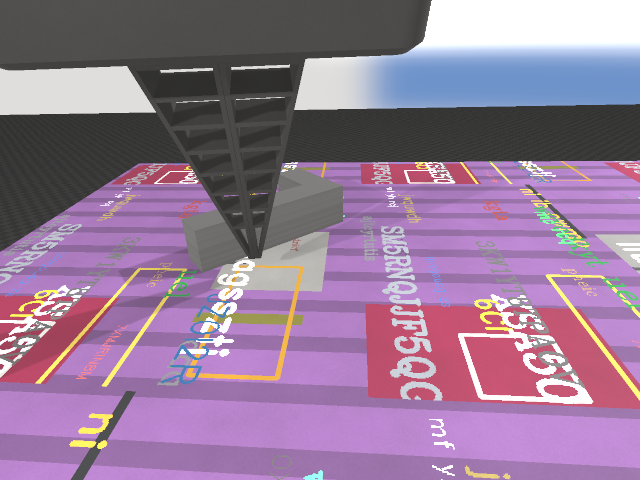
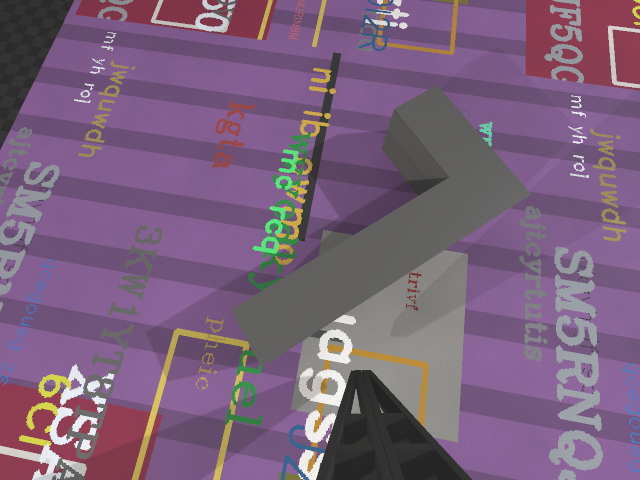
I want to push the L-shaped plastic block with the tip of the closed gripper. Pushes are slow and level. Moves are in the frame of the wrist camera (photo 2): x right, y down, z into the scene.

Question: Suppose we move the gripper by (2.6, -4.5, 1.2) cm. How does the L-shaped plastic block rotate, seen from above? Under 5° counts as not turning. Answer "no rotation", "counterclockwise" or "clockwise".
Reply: no rotation

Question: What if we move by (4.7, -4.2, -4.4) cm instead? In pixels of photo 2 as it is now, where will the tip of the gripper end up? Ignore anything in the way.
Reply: (586, 275)

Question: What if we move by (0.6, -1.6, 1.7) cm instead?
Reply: (369, 321)

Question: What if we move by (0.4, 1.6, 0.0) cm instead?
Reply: (371, 420)

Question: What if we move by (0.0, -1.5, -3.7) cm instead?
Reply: (379, 381)
